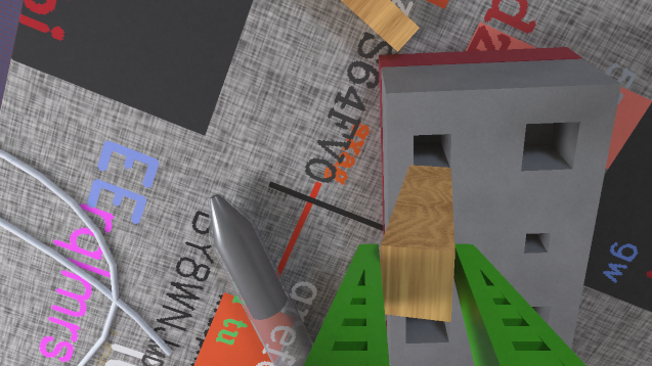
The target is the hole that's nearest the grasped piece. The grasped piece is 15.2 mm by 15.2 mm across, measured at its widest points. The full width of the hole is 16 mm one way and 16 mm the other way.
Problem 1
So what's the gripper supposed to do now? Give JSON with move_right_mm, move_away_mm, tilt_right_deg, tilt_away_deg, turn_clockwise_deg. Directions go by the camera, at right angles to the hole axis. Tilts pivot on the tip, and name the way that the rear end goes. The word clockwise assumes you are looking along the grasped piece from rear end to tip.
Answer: {"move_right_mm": 5.1, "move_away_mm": 2.4, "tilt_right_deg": 5, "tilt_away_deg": 18, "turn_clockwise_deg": -2}
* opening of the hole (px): (432, 151)
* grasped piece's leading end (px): (429, 186)
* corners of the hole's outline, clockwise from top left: (413, 135), (451, 133), (450, 167), (413, 168)
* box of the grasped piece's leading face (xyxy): [407, 164, 451, 207]
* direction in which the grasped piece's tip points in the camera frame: [0.18, -0.14, 0.97]
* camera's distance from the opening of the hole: 21.1 cm
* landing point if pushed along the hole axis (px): (419, 150)
